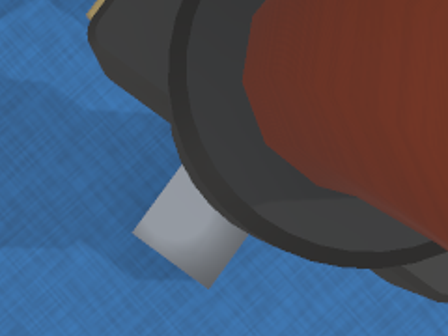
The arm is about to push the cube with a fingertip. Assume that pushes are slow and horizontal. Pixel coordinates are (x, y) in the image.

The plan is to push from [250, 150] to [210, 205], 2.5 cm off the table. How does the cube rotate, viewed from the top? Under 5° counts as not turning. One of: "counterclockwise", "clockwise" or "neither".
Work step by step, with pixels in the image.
In the image, it goes mostly down.
The center of mass is at [196, 221].
The push's line passes through the center of mass.
Pushing down, through the center of mass, slides it with almost no turn.
Answer: neither
